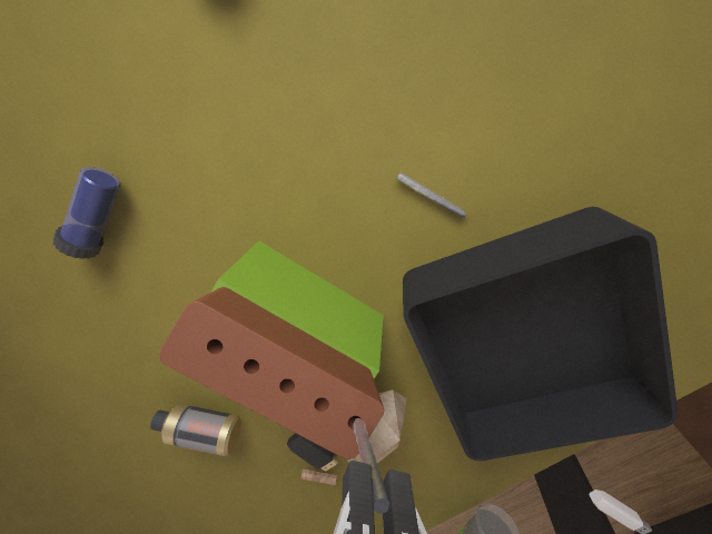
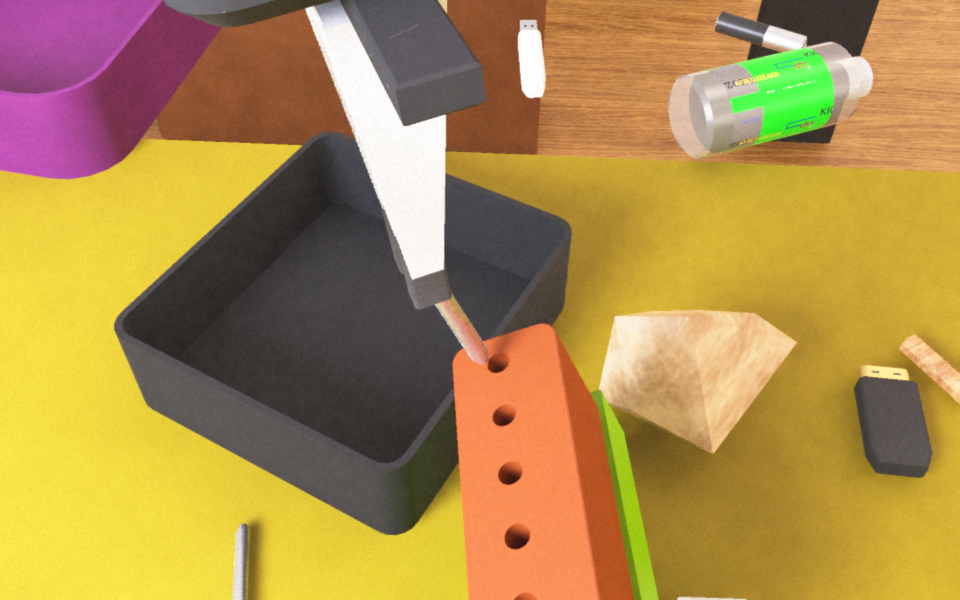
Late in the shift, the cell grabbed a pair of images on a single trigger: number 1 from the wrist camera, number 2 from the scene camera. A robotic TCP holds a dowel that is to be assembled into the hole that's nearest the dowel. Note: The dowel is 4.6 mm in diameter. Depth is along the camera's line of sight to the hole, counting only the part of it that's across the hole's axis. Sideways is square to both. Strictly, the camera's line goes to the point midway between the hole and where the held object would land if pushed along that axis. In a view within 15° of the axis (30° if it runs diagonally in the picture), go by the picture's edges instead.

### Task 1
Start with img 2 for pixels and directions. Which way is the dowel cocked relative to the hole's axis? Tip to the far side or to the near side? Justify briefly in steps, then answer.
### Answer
If it were straight, the dowel would be seen about 42° from end-on
It's seen about 45° from end-on
Its tail end leans 45 - 42 = 3° to the far side, so its tip points to the near side
=> Near side
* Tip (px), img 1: (357, 421)
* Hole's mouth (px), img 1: (355, 422)
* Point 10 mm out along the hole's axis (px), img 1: (357, 437)
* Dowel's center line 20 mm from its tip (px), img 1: (367, 454)
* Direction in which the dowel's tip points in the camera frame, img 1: [-0.14, -0.12, 0.98]
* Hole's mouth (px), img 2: (498, 362)
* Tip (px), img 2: (483, 360)
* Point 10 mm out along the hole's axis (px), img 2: (483, 339)
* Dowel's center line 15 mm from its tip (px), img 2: (458, 321)
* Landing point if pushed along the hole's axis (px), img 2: (488, 368)
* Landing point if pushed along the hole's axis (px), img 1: (357, 416)

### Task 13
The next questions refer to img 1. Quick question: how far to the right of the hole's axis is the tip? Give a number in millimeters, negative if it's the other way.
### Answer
+1.2

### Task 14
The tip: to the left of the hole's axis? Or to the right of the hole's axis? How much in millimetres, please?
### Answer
1.2 mm right
